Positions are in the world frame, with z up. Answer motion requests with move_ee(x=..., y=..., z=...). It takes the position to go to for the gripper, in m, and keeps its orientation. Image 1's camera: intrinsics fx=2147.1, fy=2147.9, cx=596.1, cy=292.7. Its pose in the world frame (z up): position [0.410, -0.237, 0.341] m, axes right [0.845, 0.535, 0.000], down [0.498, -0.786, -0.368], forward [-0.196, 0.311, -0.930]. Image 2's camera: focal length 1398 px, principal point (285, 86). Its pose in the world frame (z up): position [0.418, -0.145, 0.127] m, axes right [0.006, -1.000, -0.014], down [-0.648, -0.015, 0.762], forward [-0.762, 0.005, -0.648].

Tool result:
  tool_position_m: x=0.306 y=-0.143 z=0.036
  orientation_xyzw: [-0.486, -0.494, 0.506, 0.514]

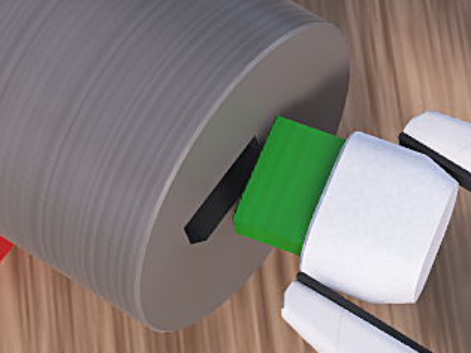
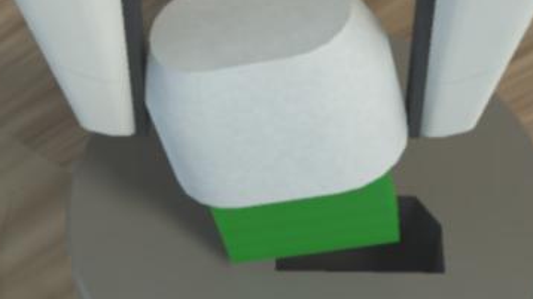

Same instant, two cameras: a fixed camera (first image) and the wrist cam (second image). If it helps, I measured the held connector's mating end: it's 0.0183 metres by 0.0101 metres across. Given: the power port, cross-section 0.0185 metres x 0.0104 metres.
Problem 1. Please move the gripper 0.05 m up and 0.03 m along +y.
move_ee(x=0.306, y=-0.113, z=0.086)
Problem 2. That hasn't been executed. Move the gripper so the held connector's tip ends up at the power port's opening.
move_ee(x=0.304, y=-0.148, z=0.036)
